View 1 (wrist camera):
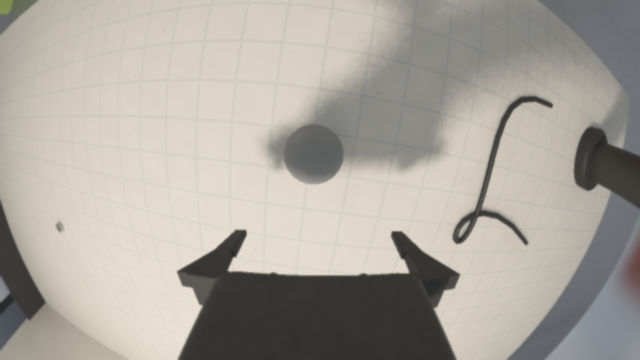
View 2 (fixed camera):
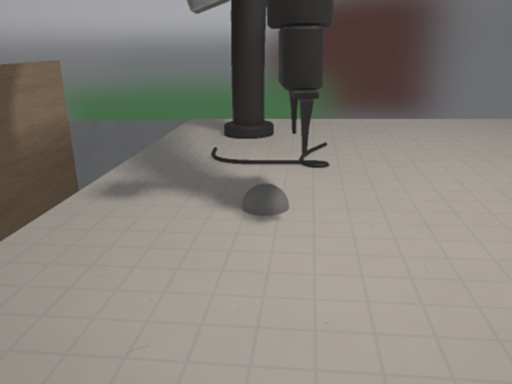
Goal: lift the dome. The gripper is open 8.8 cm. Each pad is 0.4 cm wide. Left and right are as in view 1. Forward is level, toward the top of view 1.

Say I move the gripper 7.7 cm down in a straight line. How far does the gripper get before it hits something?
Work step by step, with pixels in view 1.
Path of the gripper's tip: (318, 234) to (319, 187)
Height above the table: 6.4 cm to -1.3 cm
After 6.5 cm, a finger hits the table at (373, 191).
Answer: About 6.5 cm
